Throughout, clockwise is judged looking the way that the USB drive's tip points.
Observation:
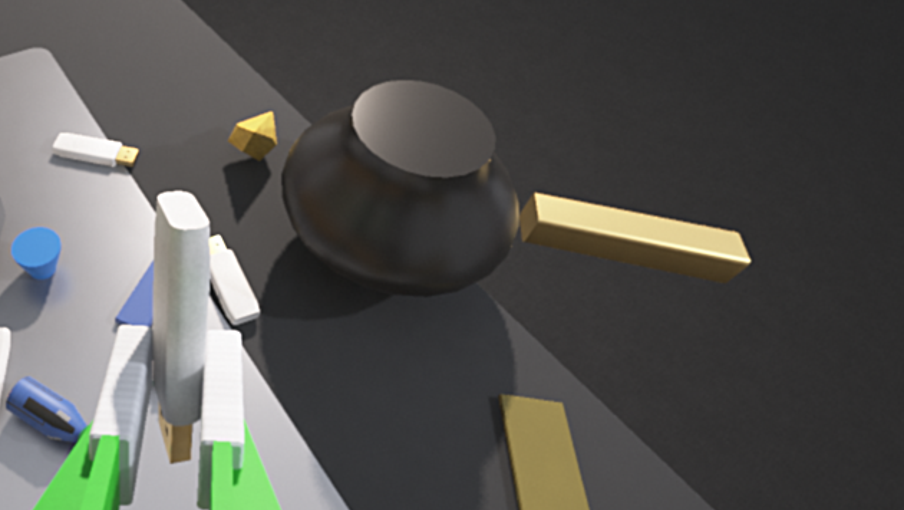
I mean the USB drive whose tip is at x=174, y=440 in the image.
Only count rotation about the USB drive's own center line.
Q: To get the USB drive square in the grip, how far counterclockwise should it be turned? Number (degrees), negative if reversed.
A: -17
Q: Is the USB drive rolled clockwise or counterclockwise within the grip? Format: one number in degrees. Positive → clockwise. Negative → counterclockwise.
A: -17
